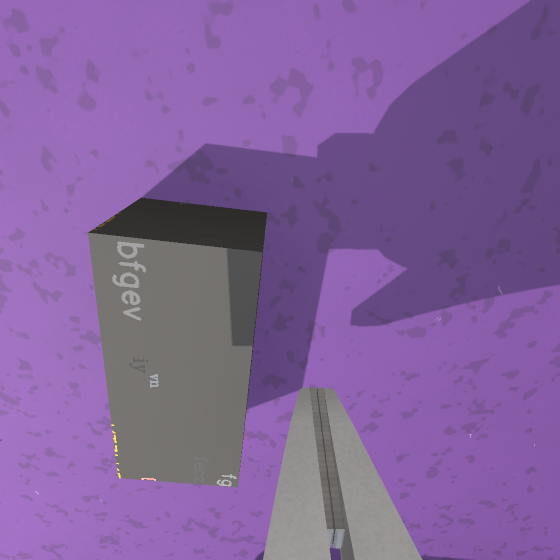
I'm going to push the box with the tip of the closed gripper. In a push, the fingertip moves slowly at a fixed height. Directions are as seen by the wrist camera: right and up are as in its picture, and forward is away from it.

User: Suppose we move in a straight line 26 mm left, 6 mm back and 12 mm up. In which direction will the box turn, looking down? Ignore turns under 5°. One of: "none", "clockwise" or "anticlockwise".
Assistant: anticlockwise

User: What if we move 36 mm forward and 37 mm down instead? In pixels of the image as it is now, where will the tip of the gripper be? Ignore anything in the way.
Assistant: (305, 465)

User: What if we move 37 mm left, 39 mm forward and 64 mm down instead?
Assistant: (203, 534)

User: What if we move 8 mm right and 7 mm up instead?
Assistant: (347, 367)

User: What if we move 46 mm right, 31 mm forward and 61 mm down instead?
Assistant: (441, 542)
